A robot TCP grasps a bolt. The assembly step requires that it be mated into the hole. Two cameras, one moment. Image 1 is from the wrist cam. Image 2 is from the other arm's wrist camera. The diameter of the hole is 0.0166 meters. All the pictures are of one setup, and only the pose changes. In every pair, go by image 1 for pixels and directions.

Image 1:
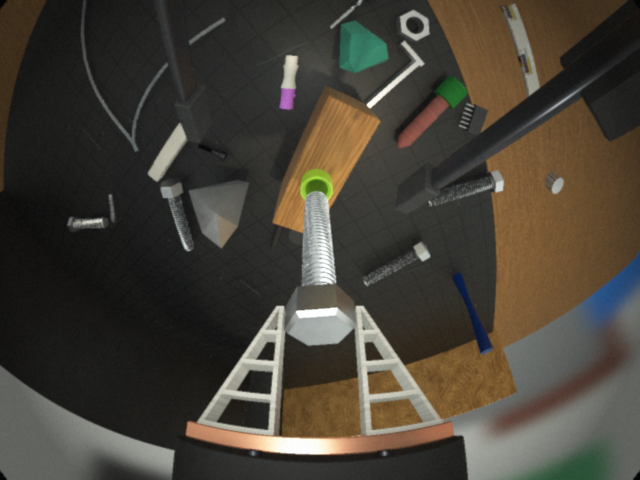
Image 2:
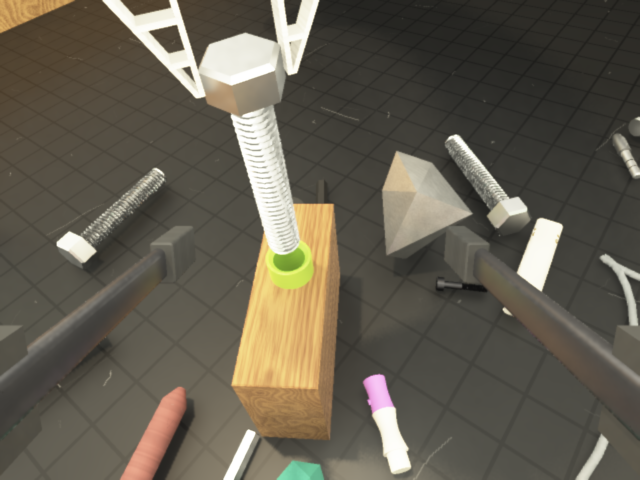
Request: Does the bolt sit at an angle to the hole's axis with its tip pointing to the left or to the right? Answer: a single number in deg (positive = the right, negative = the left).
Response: -1
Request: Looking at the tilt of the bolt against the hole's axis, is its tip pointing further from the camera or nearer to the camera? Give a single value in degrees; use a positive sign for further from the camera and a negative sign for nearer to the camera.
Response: 4

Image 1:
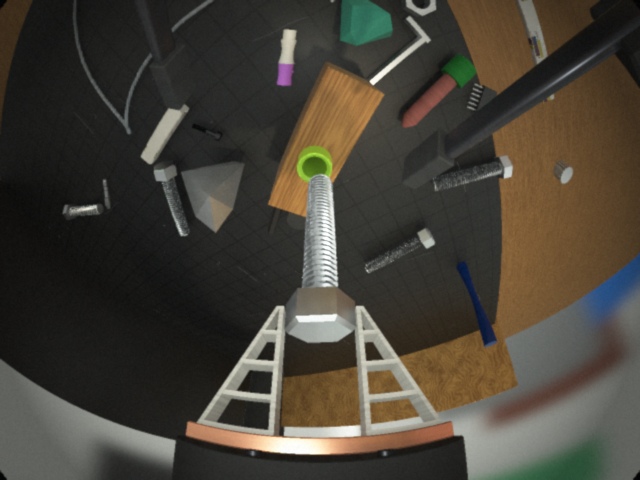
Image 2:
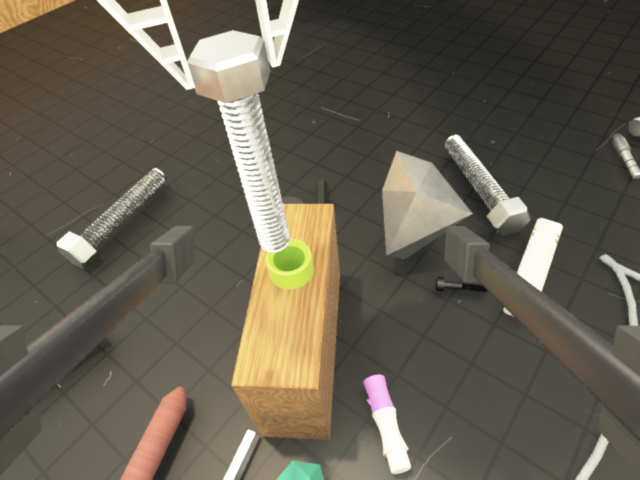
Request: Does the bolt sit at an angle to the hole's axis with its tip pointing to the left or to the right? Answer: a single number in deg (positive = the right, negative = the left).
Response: 0
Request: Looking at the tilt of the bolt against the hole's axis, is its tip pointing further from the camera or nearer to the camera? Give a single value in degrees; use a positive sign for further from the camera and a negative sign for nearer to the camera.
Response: -2
